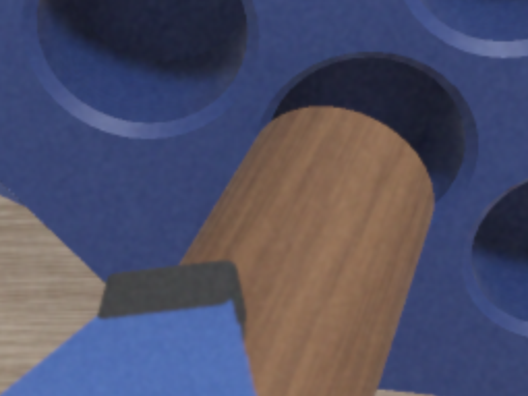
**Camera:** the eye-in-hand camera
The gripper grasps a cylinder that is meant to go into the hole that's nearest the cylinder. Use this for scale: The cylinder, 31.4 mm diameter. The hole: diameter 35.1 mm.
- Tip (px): (338, 188)
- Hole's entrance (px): (366, 153)
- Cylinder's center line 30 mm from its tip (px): (279, 317)
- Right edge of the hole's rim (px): (466, 143)
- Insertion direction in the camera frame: [0.00, -0.45, 0.89]
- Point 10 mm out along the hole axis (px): (370, 183)
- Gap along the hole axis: 13.9 mm
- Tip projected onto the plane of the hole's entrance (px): (335, 145)
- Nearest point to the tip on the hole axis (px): (372, 196)
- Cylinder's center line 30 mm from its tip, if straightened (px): (346, 308)
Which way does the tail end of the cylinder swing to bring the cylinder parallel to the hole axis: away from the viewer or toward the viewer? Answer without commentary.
Toward
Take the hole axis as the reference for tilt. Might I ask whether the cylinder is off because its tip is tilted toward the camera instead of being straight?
Yes
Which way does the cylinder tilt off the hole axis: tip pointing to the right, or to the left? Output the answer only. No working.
Right
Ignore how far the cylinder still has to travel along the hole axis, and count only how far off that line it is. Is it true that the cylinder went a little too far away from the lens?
No
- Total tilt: 19°
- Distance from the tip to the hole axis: 5.7 mm
